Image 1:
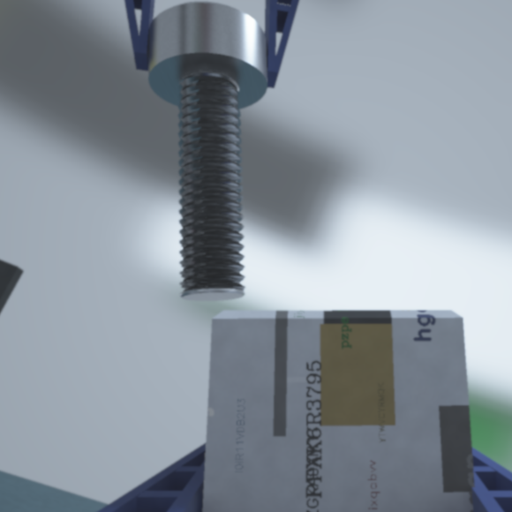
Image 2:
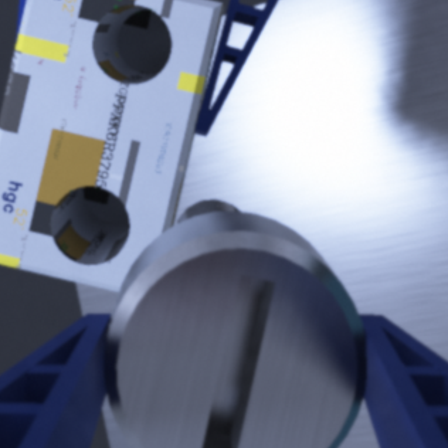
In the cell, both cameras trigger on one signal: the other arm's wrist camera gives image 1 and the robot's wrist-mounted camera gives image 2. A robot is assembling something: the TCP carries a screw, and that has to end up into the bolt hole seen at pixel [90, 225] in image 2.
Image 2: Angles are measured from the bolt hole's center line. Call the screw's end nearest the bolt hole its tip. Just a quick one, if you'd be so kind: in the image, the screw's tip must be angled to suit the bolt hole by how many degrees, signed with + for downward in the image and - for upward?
-2°
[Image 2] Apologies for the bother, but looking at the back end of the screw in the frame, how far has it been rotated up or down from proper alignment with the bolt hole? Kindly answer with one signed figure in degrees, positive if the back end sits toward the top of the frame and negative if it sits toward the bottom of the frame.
+2°
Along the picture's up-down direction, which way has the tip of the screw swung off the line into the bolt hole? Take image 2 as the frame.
Downward
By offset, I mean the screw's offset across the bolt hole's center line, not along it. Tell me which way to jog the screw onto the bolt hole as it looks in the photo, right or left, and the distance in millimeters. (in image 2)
Left, 31.7 millimeters
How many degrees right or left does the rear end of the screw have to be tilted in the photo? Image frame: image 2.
4° left.
